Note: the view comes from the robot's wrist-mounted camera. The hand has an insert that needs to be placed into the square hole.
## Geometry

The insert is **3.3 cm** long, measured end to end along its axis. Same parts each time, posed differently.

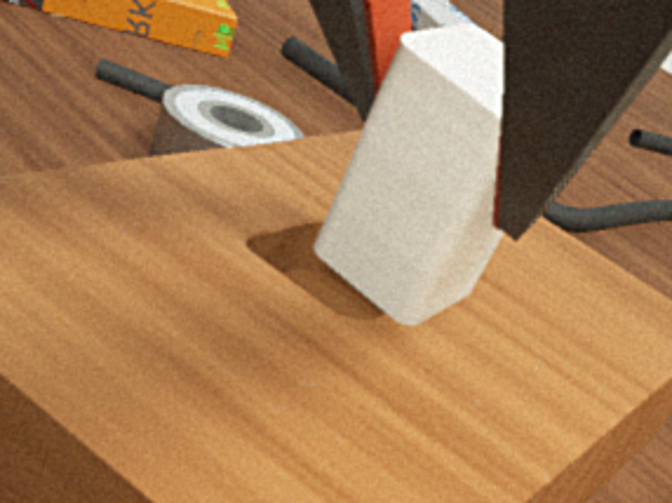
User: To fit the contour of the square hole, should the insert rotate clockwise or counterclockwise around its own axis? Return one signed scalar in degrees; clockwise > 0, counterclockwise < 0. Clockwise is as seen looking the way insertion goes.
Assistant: 1.3
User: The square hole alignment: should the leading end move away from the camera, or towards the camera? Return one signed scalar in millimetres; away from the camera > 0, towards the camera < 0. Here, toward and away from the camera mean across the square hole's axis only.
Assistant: -2.0
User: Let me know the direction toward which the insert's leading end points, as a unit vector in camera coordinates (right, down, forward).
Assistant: [-0.41, 0.67, 0.61]

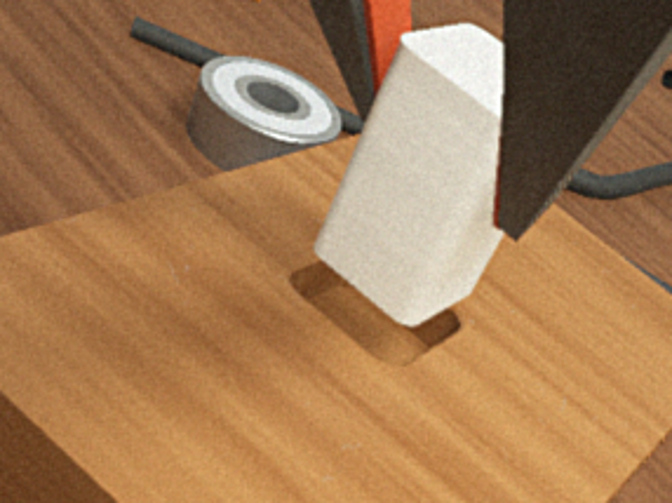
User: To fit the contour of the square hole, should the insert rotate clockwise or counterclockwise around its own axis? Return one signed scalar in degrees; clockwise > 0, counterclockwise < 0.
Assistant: 0.0
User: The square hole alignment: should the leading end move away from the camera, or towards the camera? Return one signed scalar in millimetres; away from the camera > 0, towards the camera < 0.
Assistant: 0.0
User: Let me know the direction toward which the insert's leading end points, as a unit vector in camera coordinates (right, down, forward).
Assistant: [-0.41, 0.67, 0.61]

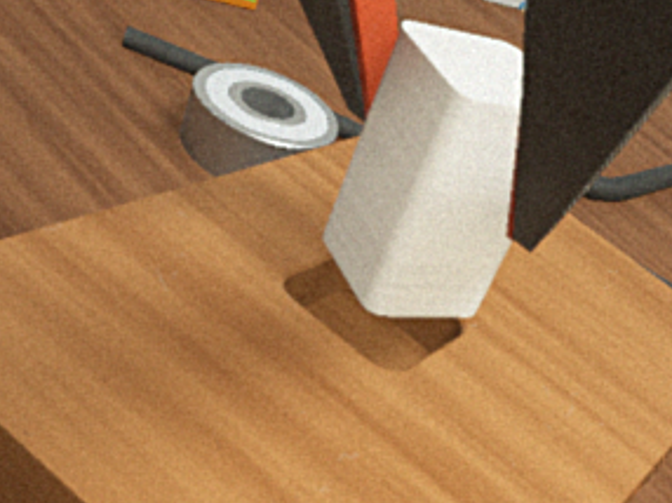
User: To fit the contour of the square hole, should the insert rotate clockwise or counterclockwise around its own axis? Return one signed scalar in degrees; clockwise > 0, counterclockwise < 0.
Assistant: -28.2
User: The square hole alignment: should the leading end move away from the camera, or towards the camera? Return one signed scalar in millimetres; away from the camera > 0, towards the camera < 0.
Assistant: -4.1
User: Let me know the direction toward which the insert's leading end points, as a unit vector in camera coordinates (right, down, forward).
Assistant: [-0.38, 0.71, 0.59]

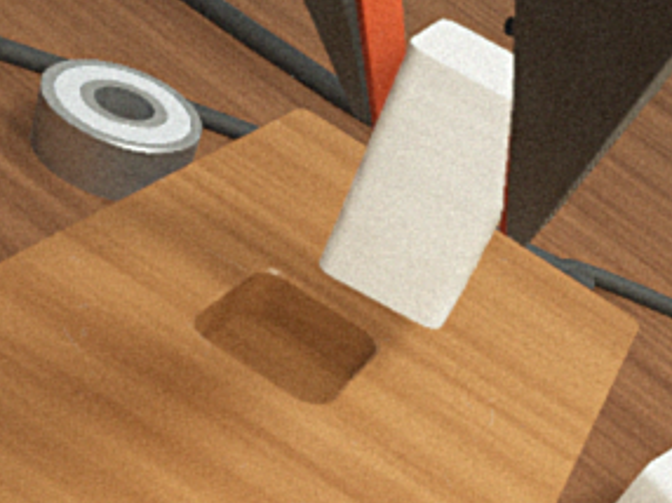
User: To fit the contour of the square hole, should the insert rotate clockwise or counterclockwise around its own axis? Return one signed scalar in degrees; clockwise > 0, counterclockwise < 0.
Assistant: 5.5
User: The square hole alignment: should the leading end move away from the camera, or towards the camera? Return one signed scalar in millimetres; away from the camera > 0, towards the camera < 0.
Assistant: -9.3
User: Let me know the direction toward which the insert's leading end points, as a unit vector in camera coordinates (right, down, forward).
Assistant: [-0.41, 0.73, 0.54]

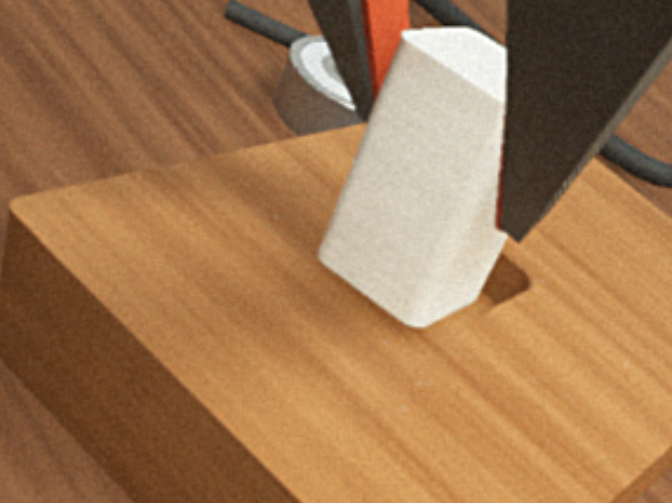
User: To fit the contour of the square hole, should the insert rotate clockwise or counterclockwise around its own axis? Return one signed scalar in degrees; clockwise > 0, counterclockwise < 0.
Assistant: 3.9
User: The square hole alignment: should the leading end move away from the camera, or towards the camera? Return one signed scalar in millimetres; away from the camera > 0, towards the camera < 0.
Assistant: 14.6
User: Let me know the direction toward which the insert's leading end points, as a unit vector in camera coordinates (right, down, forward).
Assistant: [-0.39, 0.74, 0.55]

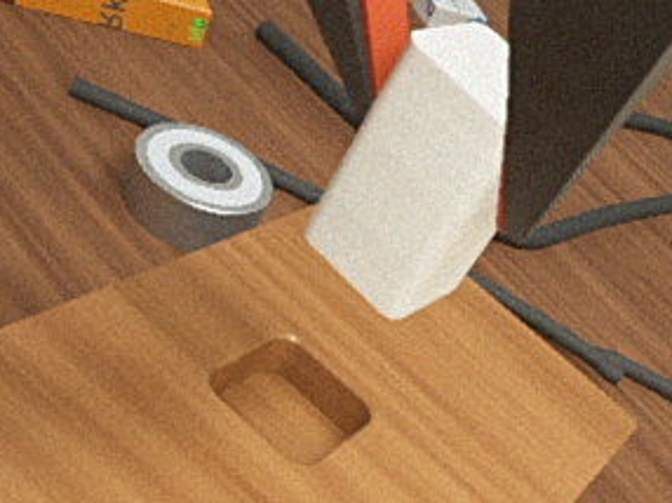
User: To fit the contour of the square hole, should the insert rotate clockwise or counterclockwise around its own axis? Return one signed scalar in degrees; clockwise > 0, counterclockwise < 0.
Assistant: -1.7
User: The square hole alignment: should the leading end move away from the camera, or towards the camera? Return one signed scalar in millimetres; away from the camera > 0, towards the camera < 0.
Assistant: -3.6
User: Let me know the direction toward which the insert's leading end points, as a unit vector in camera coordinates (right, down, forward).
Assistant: [-0.49, 0.61, 0.62]

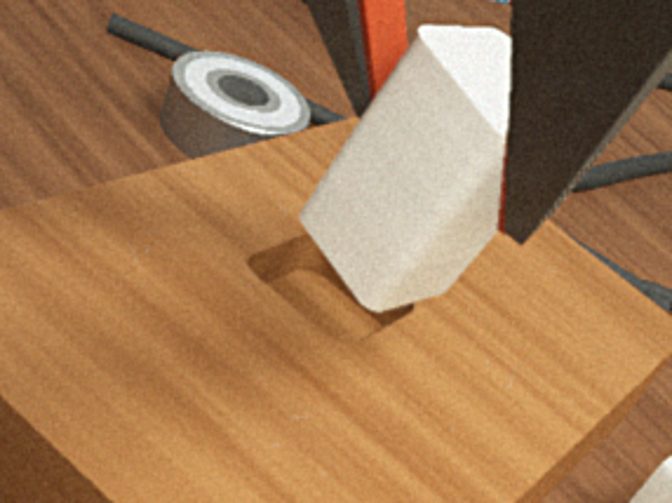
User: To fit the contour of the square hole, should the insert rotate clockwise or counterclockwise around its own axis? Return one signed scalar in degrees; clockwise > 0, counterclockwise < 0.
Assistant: -8.4
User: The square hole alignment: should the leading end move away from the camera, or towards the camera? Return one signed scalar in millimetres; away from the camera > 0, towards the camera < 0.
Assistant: 5.3
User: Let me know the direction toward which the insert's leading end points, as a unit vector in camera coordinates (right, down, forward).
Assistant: [-0.54, 0.55, 0.63]

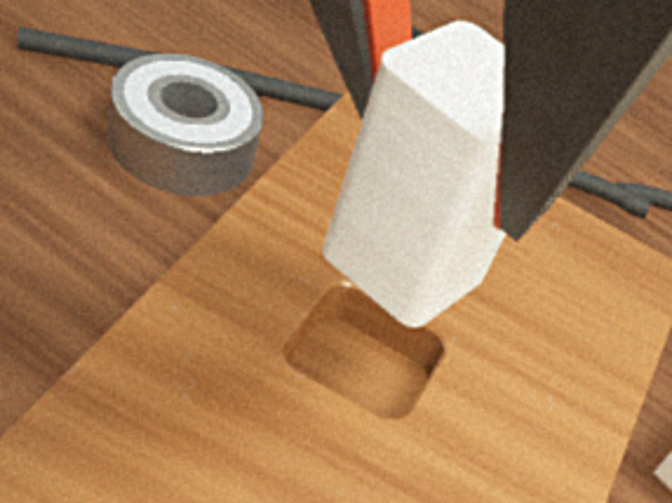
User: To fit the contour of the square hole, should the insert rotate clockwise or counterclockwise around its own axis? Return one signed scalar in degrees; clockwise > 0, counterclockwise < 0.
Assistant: -15.4
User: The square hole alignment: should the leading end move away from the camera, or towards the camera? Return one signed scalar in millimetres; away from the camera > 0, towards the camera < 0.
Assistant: -2.7
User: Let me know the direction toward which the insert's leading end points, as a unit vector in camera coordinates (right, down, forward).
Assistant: [-0.32, 0.58, 0.75]
